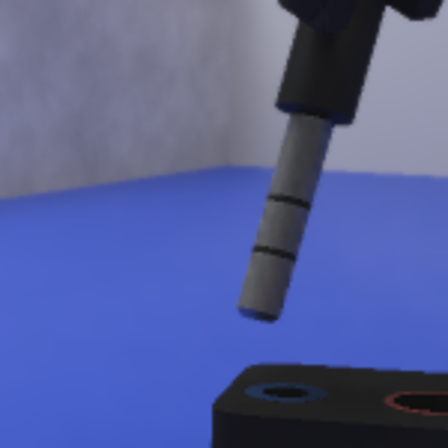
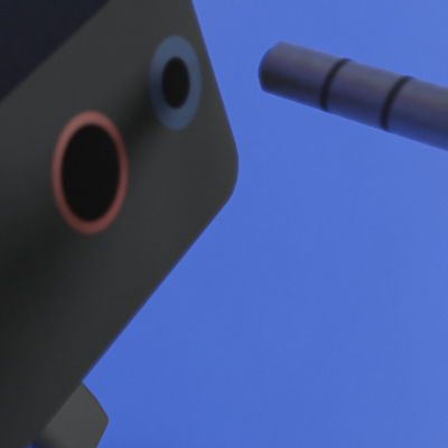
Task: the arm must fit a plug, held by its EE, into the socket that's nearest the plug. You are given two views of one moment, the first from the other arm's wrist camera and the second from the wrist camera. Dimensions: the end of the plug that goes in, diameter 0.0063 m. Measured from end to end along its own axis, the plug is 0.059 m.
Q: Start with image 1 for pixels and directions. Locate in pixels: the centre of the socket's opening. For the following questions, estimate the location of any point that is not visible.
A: [285, 392]
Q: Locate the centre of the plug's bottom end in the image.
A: [256, 319]
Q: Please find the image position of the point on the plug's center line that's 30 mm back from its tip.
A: [313, 114]
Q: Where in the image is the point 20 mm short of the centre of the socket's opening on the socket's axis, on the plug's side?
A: [292, 252]
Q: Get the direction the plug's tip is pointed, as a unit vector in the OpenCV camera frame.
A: [-0.26, 0.96, 0.05]
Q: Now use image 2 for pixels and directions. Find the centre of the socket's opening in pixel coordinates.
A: [175, 83]
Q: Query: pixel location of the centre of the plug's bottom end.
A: [269, 64]
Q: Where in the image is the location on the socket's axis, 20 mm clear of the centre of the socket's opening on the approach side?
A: [329, 69]
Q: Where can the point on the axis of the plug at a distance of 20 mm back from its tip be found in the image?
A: [425, 112]
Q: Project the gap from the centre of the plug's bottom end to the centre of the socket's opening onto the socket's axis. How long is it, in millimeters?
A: 10.2 mm
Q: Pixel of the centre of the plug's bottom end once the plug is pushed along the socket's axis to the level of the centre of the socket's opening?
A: [195, 71]
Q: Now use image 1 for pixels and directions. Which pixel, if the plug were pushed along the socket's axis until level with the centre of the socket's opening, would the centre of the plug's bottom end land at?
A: [253, 388]
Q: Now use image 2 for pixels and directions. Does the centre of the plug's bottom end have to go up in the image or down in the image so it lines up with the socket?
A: down
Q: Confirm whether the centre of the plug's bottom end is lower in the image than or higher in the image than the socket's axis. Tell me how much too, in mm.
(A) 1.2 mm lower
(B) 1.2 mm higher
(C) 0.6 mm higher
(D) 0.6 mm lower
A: B
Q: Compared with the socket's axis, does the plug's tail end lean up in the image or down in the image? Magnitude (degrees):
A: down, 20°
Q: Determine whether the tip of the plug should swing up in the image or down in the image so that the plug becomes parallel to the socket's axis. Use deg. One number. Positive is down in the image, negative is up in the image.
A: 20
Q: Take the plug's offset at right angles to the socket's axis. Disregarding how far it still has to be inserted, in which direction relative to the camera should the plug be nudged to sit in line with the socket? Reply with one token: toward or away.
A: toward
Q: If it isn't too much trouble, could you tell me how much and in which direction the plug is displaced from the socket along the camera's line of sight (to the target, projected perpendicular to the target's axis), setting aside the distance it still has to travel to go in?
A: 4.7 mm away from the camera
